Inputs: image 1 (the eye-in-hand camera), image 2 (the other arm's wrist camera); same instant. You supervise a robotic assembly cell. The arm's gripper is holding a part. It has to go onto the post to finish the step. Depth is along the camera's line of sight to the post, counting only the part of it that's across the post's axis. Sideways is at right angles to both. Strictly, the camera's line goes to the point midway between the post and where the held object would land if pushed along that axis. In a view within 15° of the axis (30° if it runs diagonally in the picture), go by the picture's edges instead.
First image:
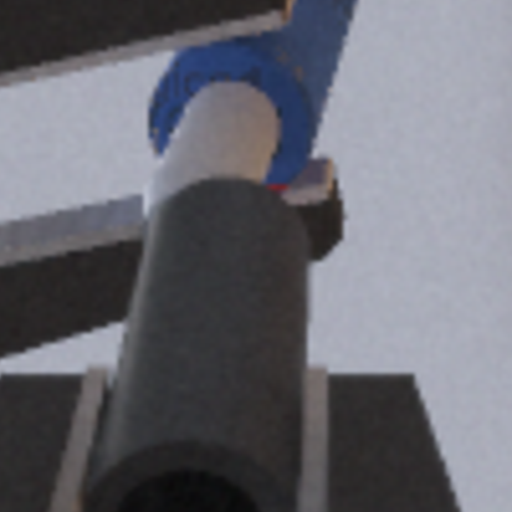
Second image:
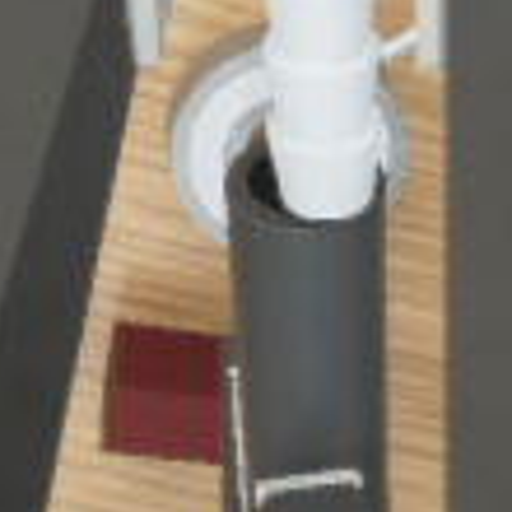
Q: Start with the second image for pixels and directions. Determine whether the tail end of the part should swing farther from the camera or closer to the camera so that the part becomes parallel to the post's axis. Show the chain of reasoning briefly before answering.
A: Leading end at x=304, y=178
30 mm back along its center line: x=315, y=444
If it were straight, that would be at x=319, y=464
The difference has a component of 18.7 px farther from the camera
At about 7.76 px/mm, that's 18.7 / 7.76 = 2.4 mm
Its tail end leans asin(2.4 / 30) = 5° that way, so its leading end points closer to the camera
=> closer
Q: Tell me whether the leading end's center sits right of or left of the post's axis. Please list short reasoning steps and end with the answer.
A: Leading end at x=304, y=178, post at x=327, y=194
Gap along the axis ≈ 0.6 mm
Pushed straight on, it lands at x=304, y=171
Its miss has a component of 21.9 px left
Scale that way ≈ 13.28 px/mm
Offset = 21.9 / 13.28 = 1.6 mm
=> left
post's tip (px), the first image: x=185, y=234
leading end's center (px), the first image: x=228, y=253
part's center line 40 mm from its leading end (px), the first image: x=195, y=492
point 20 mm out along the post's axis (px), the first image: x=141, y=337
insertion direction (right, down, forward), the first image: [0.06, -0.31, 0.95]
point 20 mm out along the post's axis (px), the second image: x=336, y=393
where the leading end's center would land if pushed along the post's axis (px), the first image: x=229, y=250
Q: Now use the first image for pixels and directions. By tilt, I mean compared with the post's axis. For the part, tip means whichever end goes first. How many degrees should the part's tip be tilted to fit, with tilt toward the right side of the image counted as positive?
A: 4°
